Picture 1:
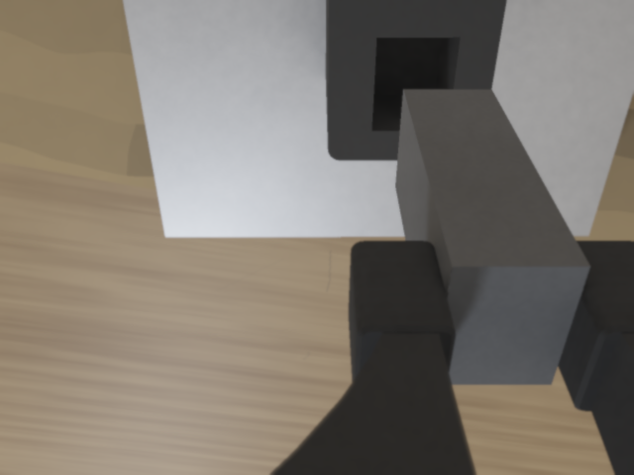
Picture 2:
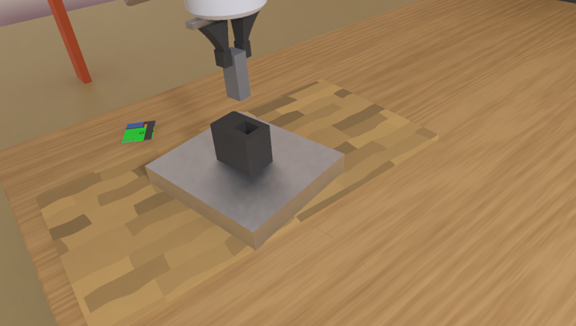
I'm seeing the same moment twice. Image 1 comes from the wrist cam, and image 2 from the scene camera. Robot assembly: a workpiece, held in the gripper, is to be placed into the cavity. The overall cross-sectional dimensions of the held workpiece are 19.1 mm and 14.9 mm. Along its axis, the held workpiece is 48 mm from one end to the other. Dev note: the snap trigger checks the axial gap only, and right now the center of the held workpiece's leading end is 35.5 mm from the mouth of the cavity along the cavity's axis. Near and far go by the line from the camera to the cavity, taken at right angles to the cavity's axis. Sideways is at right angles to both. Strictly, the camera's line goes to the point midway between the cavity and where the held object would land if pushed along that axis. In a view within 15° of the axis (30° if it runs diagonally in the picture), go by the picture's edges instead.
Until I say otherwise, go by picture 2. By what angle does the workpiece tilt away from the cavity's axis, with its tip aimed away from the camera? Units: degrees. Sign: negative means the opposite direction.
0
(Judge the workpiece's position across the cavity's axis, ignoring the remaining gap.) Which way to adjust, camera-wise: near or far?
Near.
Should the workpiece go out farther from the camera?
No
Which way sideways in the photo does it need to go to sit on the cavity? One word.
right
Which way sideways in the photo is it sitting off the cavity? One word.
left
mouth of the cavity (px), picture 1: (414, 86)
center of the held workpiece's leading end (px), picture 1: (441, 140)
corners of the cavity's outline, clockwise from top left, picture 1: (376, 37), (460, 37), (448, 130), (371, 131)
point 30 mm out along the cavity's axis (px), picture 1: (433, 149)
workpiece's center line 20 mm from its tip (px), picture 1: (461, 201)
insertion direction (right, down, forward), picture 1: [0.00, -0.59, 0.81]
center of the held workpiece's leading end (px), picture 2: (238, 96)
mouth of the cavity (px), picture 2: (246, 127)
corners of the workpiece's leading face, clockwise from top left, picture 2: (227, 96), (237, 91), (250, 95), (240, 101)
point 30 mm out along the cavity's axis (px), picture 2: (242, 102)
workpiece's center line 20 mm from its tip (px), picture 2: (236, 78)
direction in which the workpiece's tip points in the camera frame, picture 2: [0.05, 0.80, 0.60]
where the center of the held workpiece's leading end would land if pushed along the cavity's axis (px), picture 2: (243, 126)
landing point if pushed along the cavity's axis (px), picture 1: (415, 65)
